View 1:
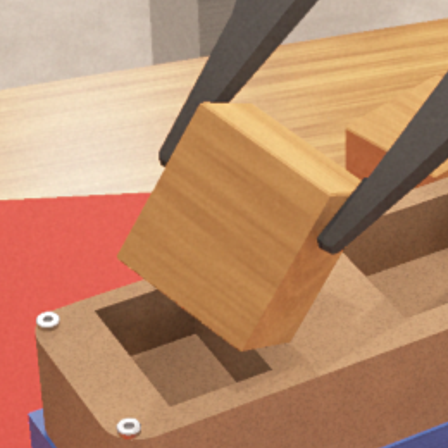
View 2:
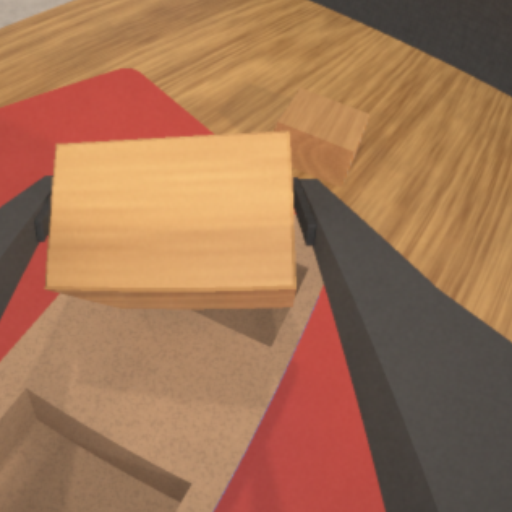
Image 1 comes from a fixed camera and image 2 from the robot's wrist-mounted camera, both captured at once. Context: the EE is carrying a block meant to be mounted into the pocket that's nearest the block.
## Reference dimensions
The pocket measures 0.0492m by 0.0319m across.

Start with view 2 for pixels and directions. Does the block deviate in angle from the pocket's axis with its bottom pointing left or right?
right
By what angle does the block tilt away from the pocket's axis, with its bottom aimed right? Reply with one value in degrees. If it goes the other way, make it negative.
9
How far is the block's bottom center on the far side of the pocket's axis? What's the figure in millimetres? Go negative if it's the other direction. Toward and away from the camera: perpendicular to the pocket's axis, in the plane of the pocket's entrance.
-5.4
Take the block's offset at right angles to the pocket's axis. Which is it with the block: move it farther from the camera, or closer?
Move it farther from the camera, 5.4 mm.
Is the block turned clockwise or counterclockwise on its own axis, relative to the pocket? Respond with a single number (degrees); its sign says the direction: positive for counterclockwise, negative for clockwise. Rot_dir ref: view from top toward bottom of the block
26
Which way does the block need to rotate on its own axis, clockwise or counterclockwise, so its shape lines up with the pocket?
clockwise
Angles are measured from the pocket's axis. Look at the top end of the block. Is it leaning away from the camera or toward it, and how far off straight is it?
Toward the camera, 33 degrees
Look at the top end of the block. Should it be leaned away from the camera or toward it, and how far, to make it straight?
Away from the camera, 33 degrees
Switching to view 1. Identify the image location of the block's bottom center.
[203, 301]
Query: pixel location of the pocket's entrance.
[181, 339]
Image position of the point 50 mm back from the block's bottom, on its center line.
[287, 151]
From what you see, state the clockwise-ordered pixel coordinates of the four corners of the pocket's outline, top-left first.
[93, 310], [193, 277], [272, 369], [170, 407]
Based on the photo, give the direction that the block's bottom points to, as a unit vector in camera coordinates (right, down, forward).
[-0.49, 0.84, 0.26]
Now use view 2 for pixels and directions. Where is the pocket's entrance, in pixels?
[215, 271]
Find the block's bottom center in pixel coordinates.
[205, 255]
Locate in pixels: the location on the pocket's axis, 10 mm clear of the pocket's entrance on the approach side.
[220, 249]
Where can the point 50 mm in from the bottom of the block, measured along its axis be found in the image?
[167, 213]
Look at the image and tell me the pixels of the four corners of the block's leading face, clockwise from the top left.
[127, 208], [287, 202], [290, 305], [123, 306]
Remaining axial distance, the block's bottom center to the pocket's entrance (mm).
12.6 mm
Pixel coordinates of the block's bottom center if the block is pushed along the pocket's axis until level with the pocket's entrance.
[200, 282]
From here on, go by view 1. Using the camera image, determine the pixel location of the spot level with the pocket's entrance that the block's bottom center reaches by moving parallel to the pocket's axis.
[204, 336]
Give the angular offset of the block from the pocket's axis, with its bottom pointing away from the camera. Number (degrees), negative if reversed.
-16
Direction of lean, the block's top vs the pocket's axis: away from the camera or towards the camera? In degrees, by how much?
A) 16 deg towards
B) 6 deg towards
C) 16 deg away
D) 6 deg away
C
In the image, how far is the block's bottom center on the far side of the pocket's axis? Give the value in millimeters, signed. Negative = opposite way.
0.8
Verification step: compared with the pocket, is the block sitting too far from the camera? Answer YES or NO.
YES
